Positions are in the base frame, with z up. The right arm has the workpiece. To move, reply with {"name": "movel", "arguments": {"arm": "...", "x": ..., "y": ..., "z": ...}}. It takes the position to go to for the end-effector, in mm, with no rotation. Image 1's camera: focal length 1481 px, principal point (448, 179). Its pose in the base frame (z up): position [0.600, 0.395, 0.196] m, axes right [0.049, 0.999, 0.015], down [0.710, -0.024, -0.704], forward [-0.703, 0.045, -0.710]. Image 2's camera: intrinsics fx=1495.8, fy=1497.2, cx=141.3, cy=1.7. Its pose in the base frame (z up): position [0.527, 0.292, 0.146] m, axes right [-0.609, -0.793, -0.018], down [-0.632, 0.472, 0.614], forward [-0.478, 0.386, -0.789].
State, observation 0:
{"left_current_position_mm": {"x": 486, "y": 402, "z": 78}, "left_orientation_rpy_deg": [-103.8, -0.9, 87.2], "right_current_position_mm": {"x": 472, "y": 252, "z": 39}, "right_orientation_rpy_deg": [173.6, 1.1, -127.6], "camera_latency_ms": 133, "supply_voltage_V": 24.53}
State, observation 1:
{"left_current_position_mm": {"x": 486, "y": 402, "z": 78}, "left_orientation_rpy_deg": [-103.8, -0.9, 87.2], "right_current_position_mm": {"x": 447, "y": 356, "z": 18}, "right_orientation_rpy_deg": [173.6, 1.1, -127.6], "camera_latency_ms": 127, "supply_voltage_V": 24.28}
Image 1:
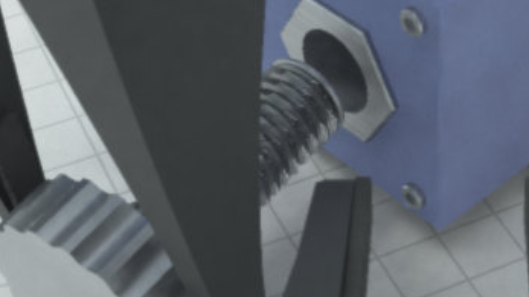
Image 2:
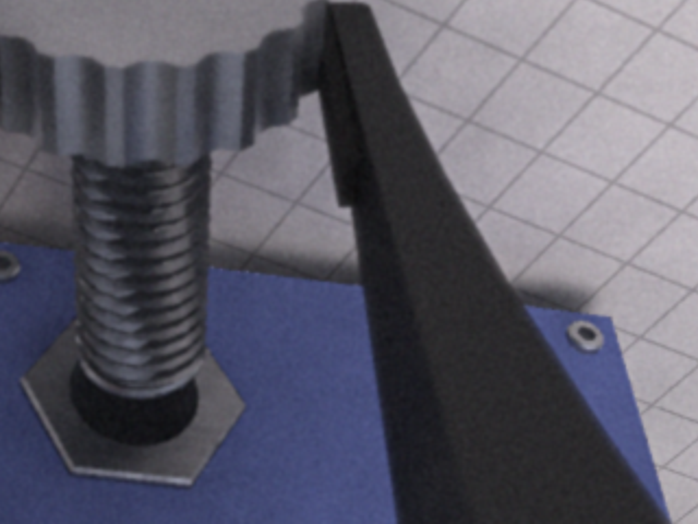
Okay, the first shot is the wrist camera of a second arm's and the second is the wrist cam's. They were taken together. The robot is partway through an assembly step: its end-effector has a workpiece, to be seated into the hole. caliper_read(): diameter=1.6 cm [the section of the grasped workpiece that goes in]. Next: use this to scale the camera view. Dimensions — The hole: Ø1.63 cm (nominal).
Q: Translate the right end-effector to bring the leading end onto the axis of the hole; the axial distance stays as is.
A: {"name": "movel", "arguments": {"arm": "right", "x": 447, "y": 356, "z": 19}}
